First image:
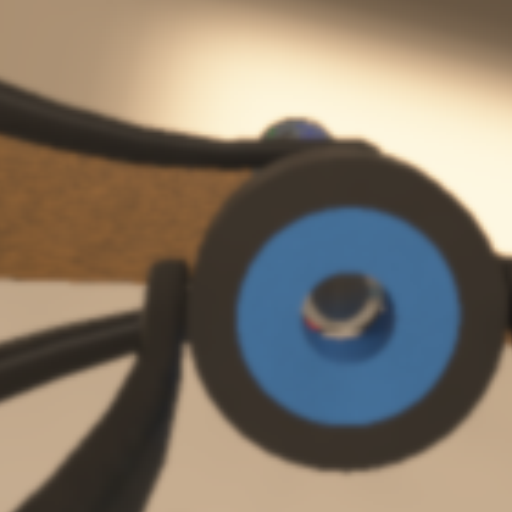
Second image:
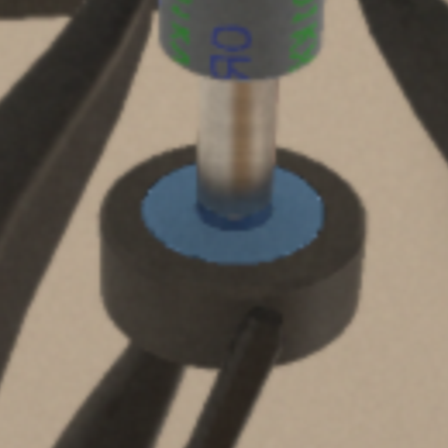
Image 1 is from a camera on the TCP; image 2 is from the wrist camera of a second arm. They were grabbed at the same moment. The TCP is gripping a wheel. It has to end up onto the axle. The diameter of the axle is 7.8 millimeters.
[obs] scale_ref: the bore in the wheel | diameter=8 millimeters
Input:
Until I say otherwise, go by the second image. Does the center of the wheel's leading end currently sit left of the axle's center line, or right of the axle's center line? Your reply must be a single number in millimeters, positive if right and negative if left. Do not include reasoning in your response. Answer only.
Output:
0
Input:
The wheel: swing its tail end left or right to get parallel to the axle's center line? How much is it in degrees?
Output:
0 degrees
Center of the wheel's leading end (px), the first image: [340, 294]
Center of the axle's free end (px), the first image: [339, 293]
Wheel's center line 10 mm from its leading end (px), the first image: [348, 318]
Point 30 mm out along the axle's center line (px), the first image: [367, 375]
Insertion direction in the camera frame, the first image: [0.01, -0.09, 1.00]
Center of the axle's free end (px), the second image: [233, 203]
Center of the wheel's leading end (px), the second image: [233, 208]
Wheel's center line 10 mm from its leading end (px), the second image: [230, 284]
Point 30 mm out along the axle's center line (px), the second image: [223, 414]
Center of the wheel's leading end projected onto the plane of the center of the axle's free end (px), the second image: [234, 202]
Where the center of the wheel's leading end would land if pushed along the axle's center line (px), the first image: [340, 293]
